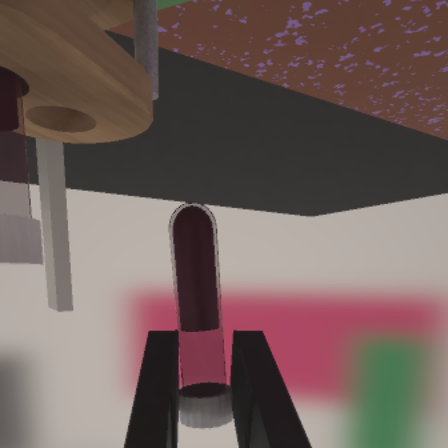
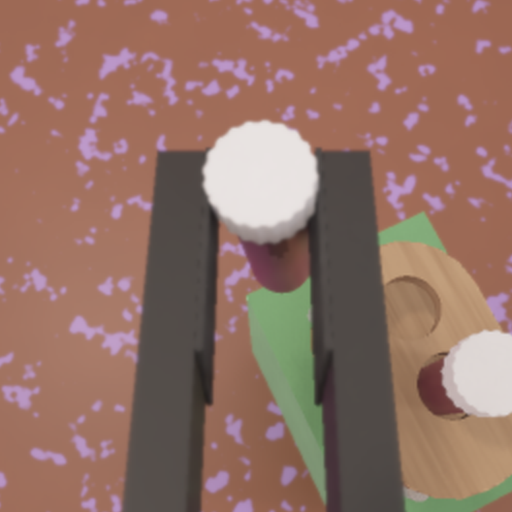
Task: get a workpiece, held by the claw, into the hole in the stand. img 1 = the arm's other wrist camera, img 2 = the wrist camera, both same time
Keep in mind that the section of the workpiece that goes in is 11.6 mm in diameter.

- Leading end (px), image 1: [190, 202]
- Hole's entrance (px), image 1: [61, 120]
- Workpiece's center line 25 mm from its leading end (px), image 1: [198, 308]
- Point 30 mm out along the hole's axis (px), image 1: [70, 264]
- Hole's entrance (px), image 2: [408, 307]
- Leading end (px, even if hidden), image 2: [283, 269]
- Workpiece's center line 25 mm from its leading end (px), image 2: [275, 235]
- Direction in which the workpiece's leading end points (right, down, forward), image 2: [0.08, 0.28, 0.96]
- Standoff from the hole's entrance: 15.3 mm
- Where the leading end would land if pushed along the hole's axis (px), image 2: [281, 285]
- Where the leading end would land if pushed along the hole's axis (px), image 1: [191, 131]

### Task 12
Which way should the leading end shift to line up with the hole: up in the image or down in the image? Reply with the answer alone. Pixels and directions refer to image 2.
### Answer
Down

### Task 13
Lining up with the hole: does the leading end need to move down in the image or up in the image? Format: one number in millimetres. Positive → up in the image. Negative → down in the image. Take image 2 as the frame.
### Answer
-4.9

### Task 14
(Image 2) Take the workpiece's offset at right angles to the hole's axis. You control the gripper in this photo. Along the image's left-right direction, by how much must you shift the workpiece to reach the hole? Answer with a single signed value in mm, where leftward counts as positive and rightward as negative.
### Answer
-27.8 mm

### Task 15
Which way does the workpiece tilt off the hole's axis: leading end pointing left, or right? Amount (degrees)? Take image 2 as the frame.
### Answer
5° right

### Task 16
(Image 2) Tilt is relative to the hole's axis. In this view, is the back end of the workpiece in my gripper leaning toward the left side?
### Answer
Yes
